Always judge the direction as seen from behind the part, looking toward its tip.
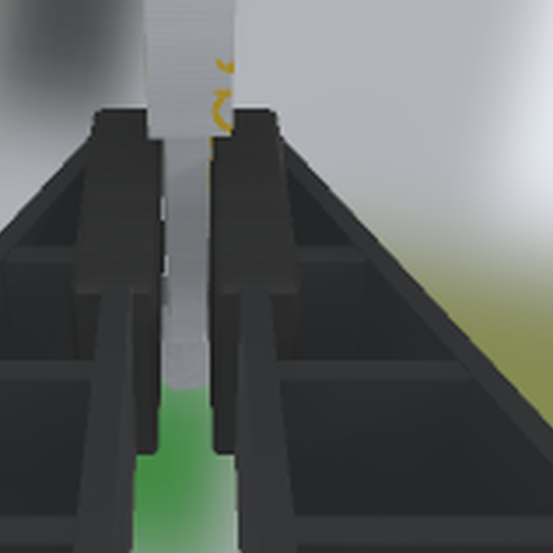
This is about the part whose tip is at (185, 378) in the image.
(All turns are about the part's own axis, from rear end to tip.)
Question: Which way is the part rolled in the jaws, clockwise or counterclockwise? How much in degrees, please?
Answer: Counterclockwise, 3°
